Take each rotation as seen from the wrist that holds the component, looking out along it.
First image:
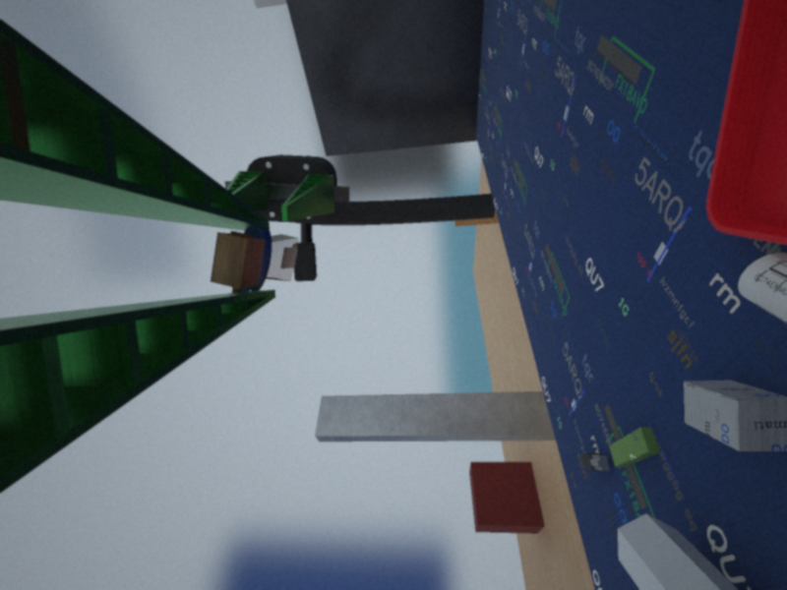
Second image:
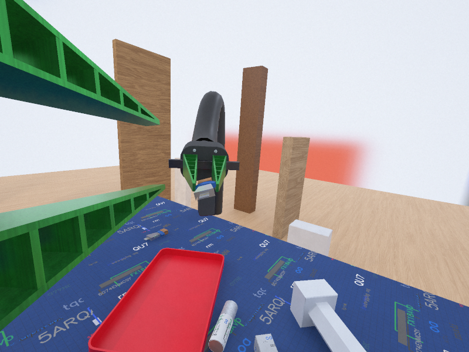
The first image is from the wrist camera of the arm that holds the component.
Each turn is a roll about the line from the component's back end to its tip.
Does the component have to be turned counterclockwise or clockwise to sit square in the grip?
Counterclockwise

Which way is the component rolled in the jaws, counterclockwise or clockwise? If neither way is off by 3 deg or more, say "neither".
Clockwise
